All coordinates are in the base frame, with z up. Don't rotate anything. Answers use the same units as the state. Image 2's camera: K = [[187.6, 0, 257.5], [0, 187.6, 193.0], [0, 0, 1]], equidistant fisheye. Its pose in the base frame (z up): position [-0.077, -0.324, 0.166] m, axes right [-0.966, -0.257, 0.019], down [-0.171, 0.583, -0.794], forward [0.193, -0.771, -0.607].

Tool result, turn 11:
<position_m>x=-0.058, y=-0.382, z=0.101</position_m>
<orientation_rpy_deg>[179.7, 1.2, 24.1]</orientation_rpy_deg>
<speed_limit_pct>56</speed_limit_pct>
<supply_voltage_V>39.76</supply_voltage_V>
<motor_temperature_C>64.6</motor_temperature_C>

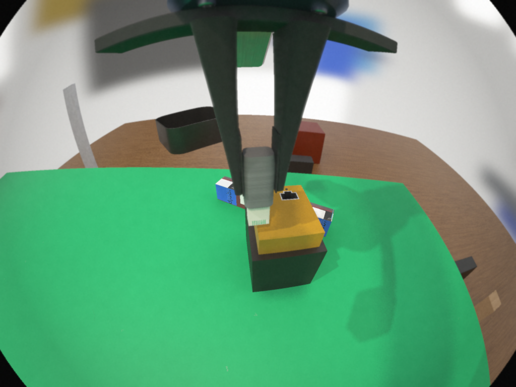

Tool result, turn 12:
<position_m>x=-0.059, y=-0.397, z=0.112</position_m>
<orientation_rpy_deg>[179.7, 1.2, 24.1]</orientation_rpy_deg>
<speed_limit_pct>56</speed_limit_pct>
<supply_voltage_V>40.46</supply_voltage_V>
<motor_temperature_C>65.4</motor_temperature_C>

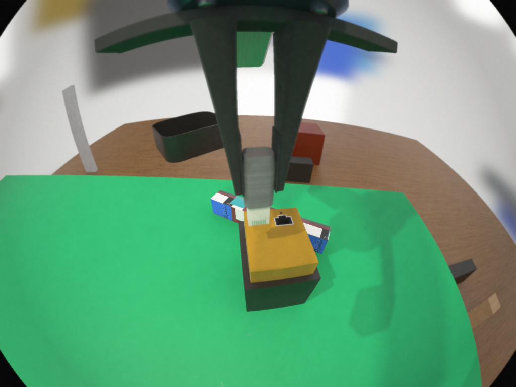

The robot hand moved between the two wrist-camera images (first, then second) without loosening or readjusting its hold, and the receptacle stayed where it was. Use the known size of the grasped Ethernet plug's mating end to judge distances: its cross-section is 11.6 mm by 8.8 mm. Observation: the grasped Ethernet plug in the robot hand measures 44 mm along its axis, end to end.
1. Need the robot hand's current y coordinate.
-0.397 m
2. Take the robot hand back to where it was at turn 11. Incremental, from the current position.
x=0.001, y=0.015, z=-0.011
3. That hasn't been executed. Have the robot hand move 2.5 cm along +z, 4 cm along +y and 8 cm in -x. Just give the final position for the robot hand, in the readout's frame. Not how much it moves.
x=-0.139, y=-0.357, z=0.137
